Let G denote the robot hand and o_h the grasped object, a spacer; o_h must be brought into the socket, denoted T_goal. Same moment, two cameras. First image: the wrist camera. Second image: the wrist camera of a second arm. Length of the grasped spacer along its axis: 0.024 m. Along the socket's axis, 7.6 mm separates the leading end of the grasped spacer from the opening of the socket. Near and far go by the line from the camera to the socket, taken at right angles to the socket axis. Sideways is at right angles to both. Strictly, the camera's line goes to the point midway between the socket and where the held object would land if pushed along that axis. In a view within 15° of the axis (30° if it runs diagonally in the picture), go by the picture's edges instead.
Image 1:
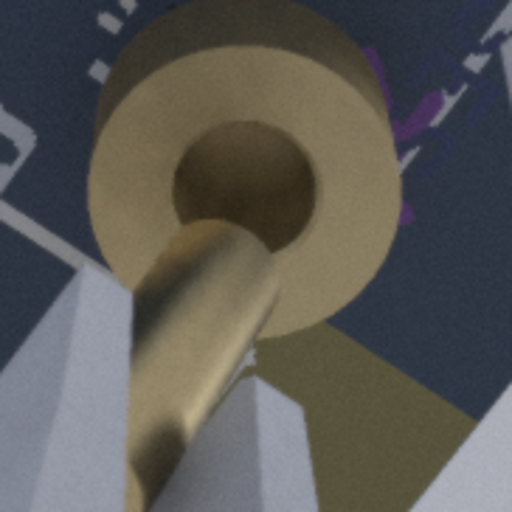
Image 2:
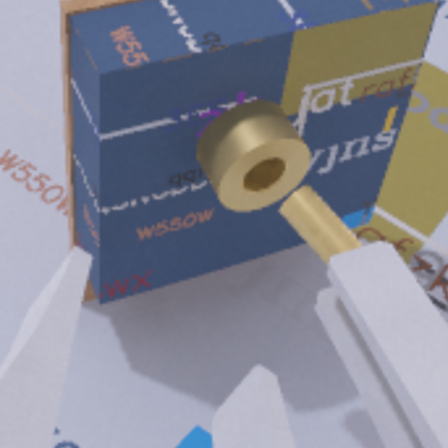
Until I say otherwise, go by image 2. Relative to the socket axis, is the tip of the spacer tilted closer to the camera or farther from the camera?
closer
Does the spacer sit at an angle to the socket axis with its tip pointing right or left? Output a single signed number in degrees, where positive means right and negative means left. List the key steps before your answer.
Tip at (294, 198)
10 mm back along its center line: (326, 234)
If it were straight, that would be at (316, 234)
The difference has a component of 8.9 px right
At about 5.01 px/mm, that's 8.9 / 5.01 = 1.8 mm
Its back end leans asin(1.8 / 10) = 10° that way, so its tip points left
Answer: -10
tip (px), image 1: (222, 274)
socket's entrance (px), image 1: (244, 194)
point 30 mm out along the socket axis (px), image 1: (253, 393)
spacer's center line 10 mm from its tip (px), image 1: (168, 355)
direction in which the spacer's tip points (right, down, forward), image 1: [0.38, -0.34, 0.86]
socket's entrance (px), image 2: (265, 176)
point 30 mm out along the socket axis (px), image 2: (332, 288)
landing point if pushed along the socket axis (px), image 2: (278, 172)
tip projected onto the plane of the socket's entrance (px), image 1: (221, 229)
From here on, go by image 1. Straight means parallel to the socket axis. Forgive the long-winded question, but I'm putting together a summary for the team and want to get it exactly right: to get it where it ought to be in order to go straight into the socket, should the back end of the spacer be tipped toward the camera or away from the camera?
Toward
